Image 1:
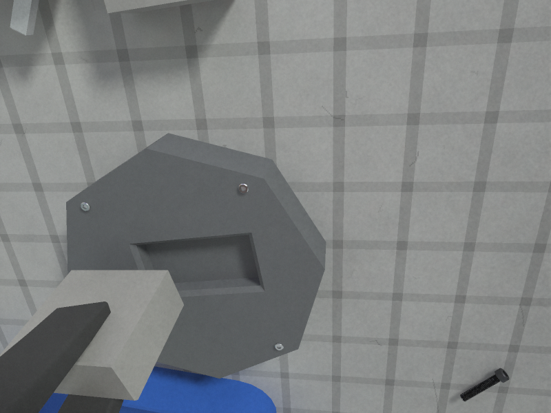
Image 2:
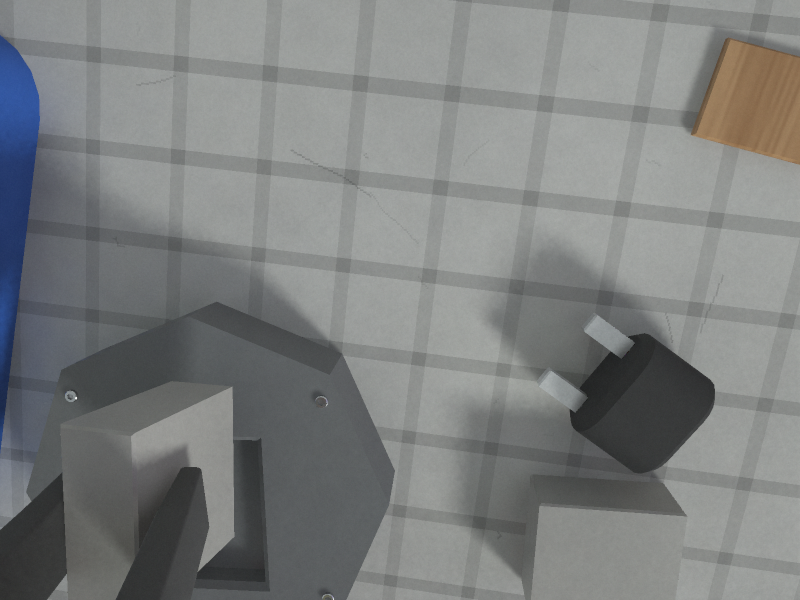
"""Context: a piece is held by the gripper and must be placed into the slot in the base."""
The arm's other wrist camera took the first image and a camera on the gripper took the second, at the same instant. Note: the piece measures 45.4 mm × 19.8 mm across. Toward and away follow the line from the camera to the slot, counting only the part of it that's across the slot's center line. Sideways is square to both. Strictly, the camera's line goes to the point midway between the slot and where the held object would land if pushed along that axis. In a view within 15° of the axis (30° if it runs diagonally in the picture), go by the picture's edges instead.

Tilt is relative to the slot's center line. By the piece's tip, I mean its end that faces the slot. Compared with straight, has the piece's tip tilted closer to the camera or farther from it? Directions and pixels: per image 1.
Closer to the camera.
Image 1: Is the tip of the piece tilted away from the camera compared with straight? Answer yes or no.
no
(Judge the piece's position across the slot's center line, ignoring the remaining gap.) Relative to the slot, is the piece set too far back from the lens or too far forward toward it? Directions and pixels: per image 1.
Too far back from the lens, 17 mm.
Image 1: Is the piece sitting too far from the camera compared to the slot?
Yes
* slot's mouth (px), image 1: (197, 267)
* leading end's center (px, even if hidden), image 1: (128, 286)
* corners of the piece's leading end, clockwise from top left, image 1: (74, 270), (167, 270), (182, 302), (93, 300)
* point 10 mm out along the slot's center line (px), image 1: (189, 281)
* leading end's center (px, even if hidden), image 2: (204, 458)
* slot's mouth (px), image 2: (221, 515)
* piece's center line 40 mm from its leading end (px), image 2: (106, 521)
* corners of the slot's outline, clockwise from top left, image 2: (176, 440), (255, 443), (263, 586), (189, 582)
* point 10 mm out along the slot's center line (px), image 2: (209, 533)
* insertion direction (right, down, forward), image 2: [0.08, -0.20, 0.98]
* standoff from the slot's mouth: 12 mm
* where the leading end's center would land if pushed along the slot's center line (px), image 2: (220, 440)
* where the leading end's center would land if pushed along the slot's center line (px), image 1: (140, 269)
